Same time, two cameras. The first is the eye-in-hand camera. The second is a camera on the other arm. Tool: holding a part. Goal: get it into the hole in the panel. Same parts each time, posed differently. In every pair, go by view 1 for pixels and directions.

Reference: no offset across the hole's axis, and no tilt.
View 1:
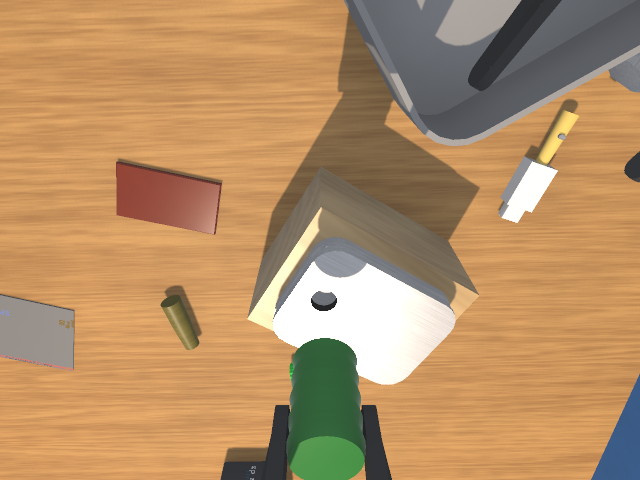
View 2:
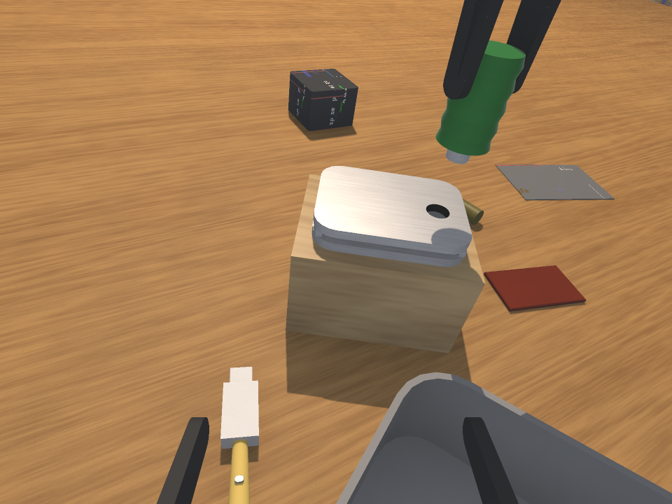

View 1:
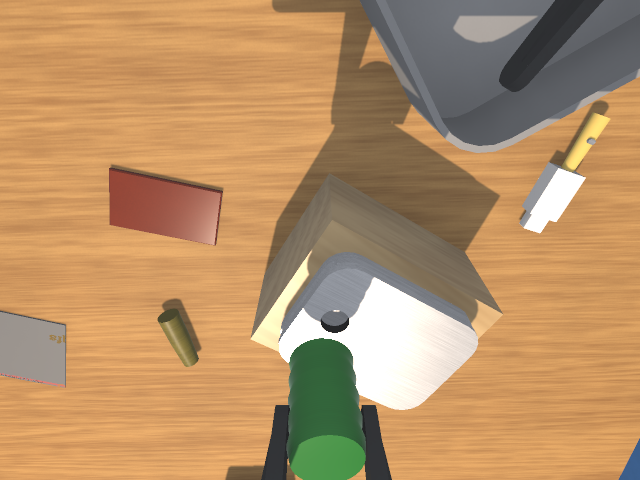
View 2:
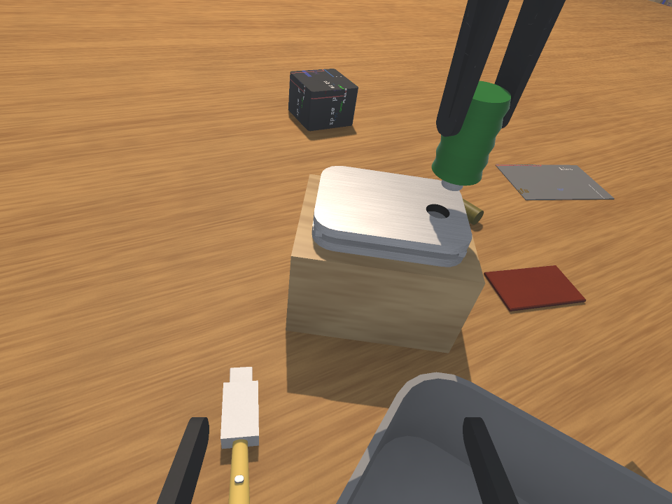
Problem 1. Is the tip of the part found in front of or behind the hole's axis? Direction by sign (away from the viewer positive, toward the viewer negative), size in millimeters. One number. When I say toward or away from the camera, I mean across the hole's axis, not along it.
+2.3
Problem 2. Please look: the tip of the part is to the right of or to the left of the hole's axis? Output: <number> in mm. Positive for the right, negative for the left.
-5.7

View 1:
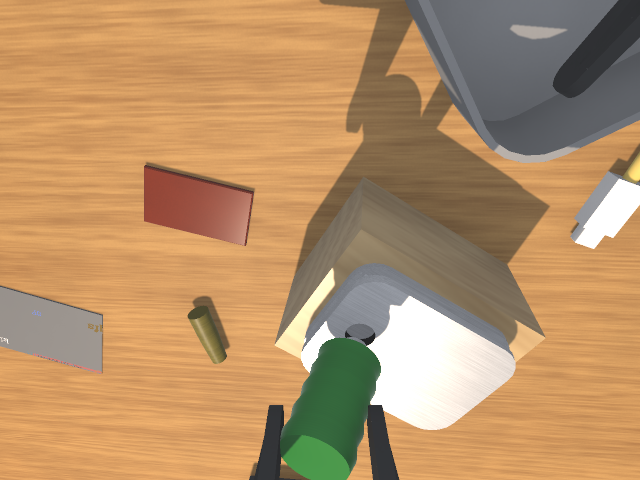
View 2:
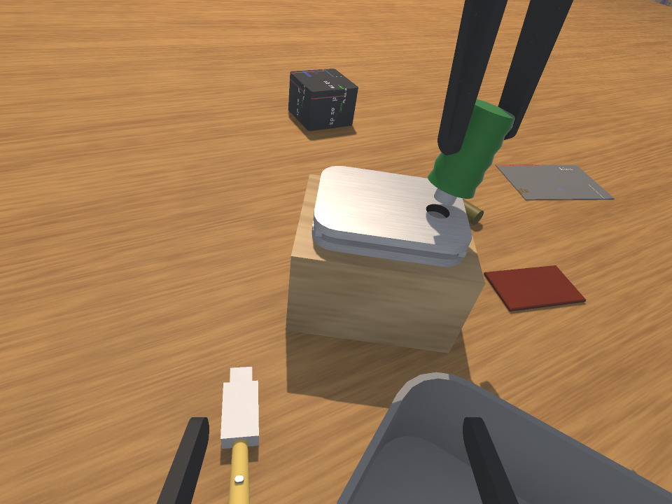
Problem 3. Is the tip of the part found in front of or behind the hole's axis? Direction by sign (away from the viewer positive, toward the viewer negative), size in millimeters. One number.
+0.7
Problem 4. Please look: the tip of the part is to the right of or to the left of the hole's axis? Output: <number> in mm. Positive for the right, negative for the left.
-1.8

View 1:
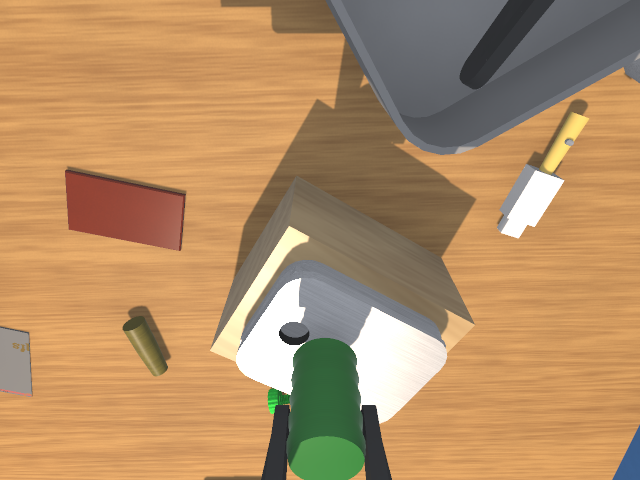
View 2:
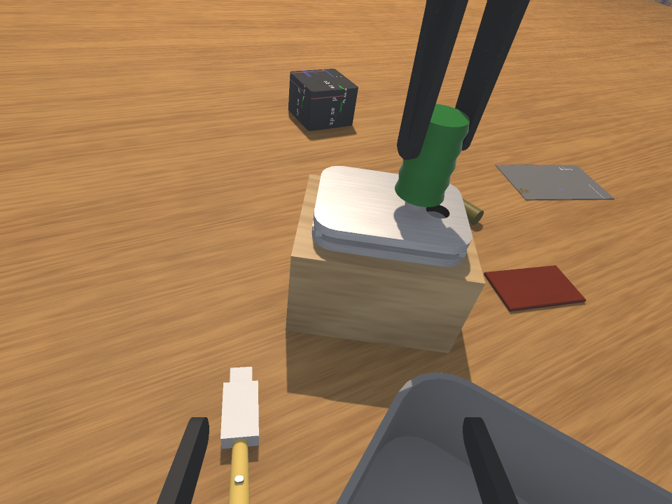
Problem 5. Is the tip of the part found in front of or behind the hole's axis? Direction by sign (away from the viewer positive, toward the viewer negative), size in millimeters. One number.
+3.7
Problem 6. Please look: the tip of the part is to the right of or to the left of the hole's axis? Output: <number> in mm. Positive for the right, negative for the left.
+11.4

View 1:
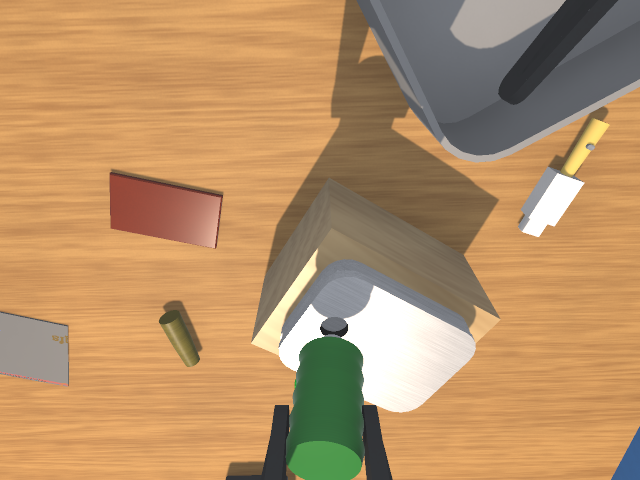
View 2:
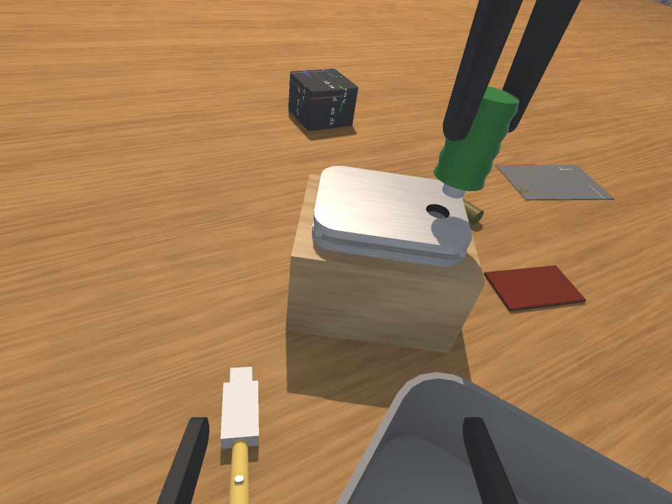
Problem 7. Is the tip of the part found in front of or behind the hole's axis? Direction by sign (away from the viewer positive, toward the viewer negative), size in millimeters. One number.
-3.6
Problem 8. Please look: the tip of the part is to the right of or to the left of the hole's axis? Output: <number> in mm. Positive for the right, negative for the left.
-1.0

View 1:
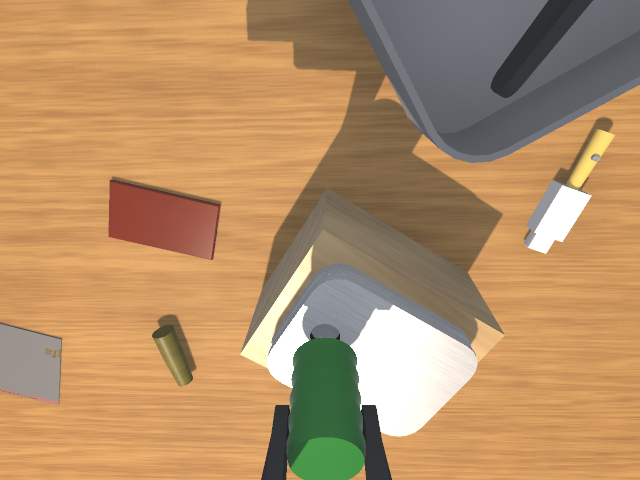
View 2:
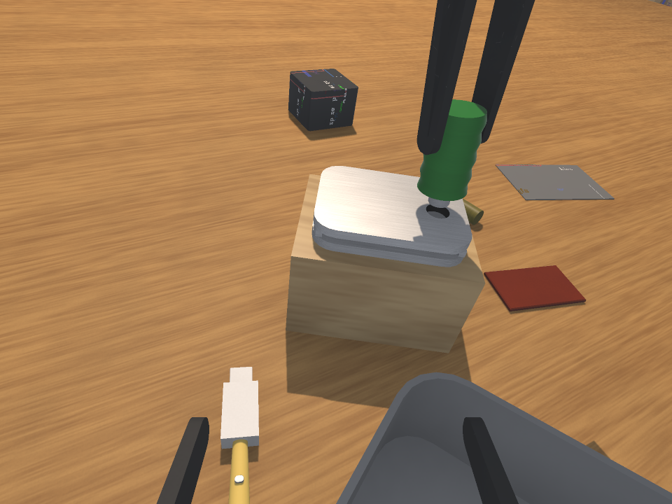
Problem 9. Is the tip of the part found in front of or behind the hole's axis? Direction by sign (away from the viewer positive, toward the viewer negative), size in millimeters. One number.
+1.4
